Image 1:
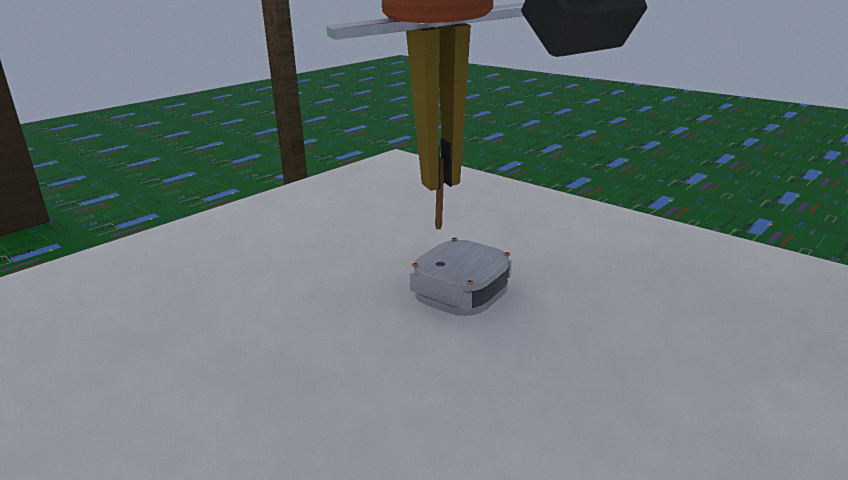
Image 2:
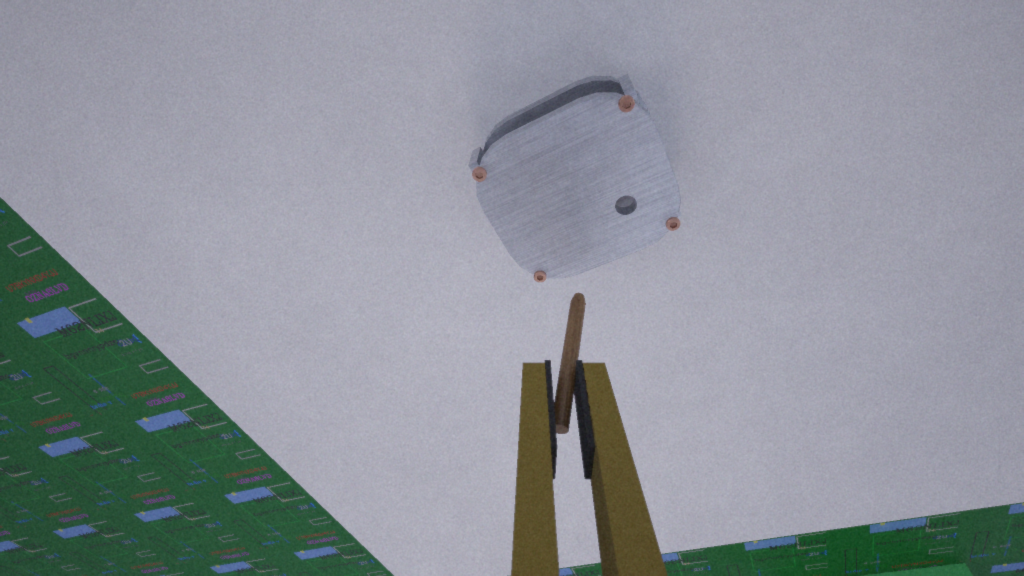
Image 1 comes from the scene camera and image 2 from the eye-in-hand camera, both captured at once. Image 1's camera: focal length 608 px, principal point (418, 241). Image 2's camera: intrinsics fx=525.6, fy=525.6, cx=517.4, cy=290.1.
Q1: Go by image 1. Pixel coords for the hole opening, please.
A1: (440, 264)

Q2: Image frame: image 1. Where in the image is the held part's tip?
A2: (438, 229)

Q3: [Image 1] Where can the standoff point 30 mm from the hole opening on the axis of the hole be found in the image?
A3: (440, 221)

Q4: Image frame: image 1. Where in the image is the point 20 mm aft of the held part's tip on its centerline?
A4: (439, 200)

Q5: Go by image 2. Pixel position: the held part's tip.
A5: (579, 296)

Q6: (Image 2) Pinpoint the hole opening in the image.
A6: (625, 205)

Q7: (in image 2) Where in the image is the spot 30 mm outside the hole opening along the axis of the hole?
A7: (640, 258)

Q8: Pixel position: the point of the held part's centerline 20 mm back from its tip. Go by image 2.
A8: (571, 345)

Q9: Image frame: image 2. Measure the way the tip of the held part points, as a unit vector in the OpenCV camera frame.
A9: [0.19, -0.72, 0.67]

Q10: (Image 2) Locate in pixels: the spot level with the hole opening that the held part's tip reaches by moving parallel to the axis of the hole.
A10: (577, 276)

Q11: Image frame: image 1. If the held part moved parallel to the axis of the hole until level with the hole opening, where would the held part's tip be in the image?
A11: (438, 243)

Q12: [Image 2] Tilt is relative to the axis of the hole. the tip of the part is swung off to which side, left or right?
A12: right

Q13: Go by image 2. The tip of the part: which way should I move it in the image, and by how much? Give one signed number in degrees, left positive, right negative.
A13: 10.8°

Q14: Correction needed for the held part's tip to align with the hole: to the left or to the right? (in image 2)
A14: Right

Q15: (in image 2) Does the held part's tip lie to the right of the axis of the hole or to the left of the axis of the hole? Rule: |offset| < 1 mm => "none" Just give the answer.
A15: Left

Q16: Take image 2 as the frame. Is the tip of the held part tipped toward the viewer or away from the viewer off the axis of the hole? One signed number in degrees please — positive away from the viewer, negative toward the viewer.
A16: -8.5

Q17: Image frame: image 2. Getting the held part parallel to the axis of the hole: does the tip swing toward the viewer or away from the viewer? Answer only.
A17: Away

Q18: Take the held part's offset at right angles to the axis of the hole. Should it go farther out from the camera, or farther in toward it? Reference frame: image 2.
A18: Farther in toward the camera, 23.3 mm.

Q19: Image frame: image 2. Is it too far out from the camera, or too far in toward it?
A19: Too far out from the camera, 23.3 mm.

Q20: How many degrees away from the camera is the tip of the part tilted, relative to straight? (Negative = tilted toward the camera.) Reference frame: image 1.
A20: -13.4°

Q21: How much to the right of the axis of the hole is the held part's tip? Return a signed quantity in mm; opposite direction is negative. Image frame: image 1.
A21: -1.1

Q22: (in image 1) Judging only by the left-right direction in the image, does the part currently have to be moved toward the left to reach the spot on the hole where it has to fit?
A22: No

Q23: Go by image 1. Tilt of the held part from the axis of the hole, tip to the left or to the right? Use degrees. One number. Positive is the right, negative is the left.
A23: -2.6

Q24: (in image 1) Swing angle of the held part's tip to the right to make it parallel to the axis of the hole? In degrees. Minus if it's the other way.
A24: 2.6
